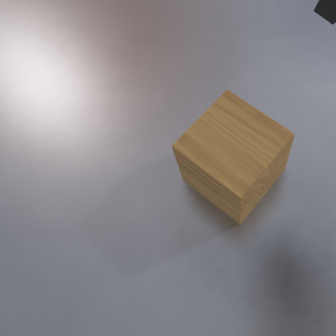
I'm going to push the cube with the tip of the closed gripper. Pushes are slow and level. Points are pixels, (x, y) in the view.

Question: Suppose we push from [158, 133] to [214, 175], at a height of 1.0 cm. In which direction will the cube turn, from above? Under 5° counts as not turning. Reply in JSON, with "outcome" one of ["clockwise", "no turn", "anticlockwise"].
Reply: {"outcome": "anticlockwise"}
